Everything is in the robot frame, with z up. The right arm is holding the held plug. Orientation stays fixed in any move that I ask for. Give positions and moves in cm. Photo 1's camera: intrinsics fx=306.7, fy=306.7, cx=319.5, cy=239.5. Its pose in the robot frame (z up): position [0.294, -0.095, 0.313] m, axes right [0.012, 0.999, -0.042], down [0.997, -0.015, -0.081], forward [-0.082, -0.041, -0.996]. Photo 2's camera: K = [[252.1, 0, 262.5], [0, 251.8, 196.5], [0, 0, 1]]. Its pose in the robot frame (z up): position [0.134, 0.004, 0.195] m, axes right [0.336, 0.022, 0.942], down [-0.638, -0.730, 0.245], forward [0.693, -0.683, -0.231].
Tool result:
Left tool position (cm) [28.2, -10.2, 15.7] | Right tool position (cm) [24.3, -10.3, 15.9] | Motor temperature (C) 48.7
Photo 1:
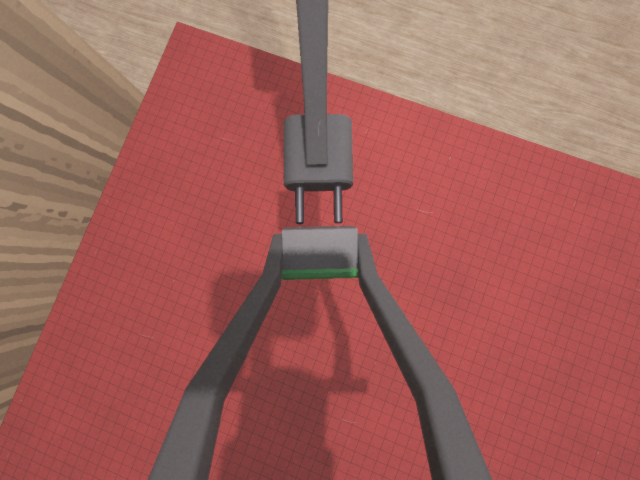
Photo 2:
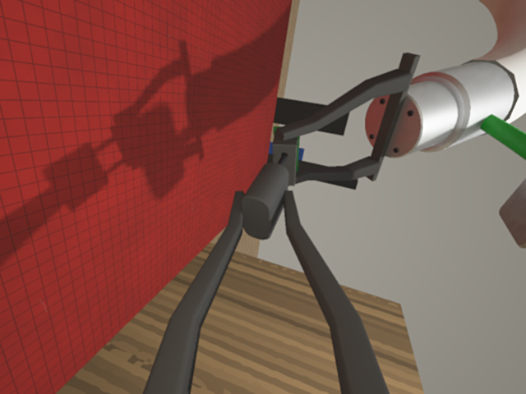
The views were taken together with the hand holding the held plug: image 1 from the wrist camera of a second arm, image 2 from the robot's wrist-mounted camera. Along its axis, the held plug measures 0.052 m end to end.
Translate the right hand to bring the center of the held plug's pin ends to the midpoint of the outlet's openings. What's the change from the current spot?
[0.2, 0.0, 0.0]
